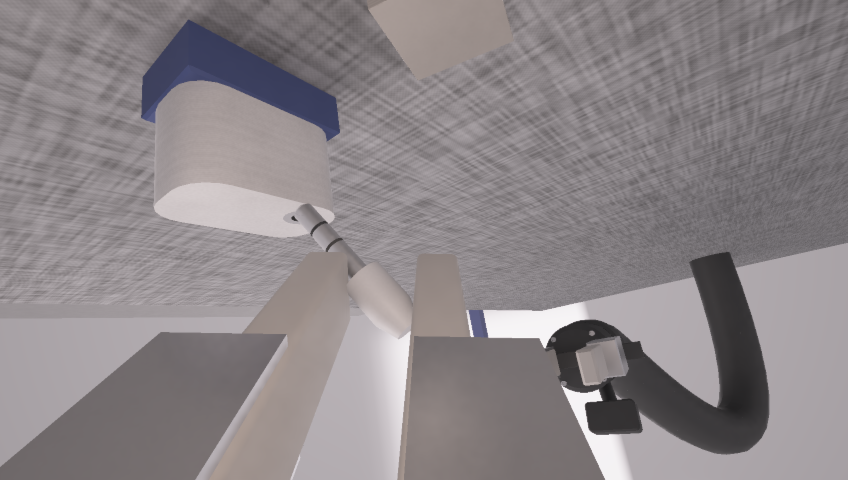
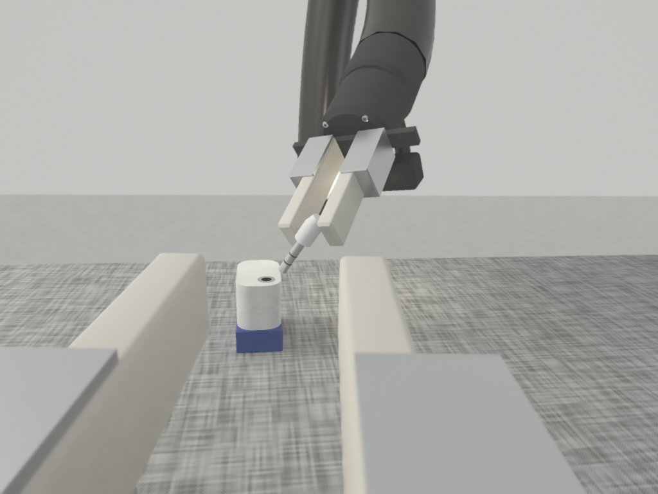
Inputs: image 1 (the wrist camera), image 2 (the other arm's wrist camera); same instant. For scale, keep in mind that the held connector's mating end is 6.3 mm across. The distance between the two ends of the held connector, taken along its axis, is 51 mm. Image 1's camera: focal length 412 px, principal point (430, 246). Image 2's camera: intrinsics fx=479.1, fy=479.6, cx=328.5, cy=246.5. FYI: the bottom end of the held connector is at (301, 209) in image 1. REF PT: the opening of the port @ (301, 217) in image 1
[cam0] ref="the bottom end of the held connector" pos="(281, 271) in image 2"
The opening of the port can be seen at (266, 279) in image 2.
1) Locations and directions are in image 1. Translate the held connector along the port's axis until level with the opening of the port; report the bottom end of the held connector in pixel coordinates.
(300, 201)

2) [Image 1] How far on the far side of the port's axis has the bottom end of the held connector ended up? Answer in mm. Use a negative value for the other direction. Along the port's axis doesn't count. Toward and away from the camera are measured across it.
-13.6

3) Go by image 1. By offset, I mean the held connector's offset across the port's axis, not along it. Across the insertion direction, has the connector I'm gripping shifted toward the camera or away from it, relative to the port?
It has shifted toward the camera.

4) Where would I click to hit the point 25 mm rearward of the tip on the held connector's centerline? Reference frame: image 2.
(299, 245)

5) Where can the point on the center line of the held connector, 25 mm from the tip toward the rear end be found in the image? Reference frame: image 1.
(351, 265)

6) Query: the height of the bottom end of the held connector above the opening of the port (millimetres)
2.6

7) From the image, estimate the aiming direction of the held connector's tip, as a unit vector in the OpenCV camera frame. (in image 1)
[-0.68, -0.69, 0.26]

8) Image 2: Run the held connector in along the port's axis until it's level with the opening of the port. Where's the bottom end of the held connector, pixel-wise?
(281, 274)

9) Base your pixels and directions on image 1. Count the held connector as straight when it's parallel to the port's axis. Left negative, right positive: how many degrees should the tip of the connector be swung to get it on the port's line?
31°

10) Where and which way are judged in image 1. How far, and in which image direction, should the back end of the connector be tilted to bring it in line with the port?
31° to the left

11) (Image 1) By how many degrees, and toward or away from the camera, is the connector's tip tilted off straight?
13 degrees, away from the camera.

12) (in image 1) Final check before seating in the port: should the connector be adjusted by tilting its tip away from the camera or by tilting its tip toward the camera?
It should be adjusted by tilting its tip 13° toward the camera.

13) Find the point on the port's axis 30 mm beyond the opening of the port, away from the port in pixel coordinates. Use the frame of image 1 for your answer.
(309, 303)

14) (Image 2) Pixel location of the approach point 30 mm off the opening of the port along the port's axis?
(266, 237)

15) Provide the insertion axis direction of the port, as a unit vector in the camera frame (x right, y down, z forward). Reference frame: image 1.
[-0.16, -0.95, 0.27]

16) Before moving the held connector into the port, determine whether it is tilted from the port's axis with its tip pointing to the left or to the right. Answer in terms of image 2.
left
